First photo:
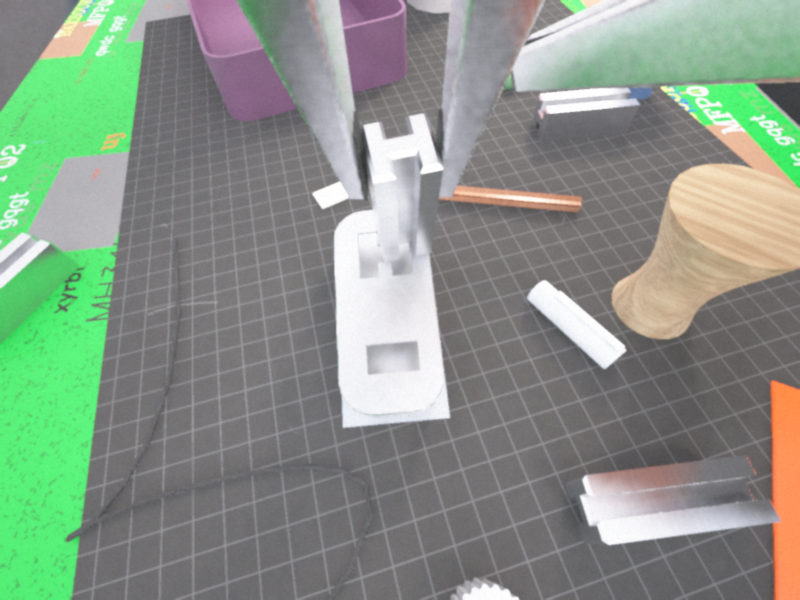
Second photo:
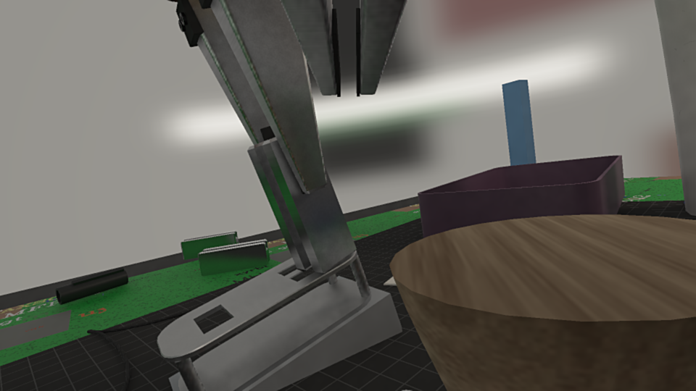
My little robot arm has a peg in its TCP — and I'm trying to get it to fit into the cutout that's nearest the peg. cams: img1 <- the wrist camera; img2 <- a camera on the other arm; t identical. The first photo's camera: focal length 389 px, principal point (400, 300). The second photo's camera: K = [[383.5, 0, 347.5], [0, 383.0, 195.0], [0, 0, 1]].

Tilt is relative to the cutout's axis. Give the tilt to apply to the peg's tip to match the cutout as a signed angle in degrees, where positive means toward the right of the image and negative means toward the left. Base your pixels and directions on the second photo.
-2°
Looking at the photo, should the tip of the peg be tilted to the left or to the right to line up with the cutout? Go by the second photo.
To the left.
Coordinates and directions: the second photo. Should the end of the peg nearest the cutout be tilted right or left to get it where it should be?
left
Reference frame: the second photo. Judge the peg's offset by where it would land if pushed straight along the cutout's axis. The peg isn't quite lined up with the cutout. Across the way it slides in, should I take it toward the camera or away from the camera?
away
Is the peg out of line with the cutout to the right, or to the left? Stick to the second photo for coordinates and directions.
right
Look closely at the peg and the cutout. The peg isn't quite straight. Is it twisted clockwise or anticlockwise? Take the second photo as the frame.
anticlockwise
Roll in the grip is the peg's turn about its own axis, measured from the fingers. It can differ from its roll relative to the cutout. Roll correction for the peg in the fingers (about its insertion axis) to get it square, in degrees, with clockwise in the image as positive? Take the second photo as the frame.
12°
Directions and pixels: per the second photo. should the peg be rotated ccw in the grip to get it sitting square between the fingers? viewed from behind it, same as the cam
no
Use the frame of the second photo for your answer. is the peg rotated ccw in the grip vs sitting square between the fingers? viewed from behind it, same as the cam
yes
